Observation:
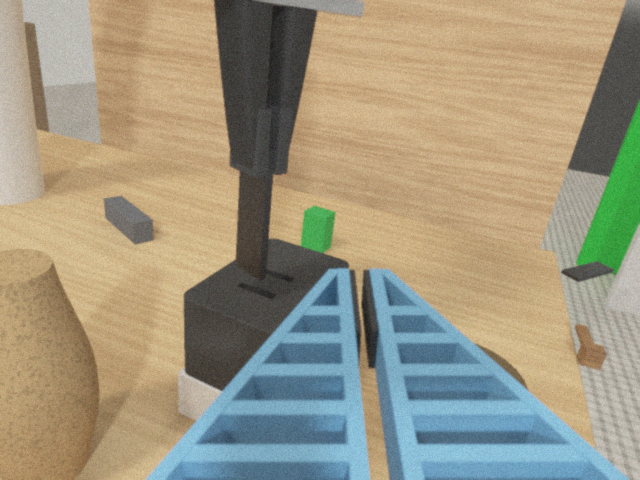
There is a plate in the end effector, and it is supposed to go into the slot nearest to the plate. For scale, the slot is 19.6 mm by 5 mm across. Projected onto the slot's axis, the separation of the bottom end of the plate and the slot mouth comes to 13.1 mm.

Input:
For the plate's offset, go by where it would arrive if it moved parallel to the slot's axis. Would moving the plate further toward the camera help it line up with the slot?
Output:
No
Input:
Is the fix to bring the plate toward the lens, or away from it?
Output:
Away from the lens, 5.5 mm.
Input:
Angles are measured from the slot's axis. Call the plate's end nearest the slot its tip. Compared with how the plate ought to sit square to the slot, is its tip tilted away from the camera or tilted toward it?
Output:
Toward it
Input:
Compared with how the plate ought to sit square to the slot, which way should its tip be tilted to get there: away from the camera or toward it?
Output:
Away from the camera
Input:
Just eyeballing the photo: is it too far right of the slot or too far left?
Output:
It's too far left.
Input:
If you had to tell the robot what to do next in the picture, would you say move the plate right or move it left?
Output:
I'd say move it right.
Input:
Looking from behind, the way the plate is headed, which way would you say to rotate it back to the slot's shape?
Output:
Counterclockwise.
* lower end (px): (250, 271)
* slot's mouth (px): (256, 290)
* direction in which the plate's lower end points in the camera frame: [-0.11, 0.92, 0.38]
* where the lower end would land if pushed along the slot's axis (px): (248, 296)
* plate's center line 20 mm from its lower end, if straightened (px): (252, 232)
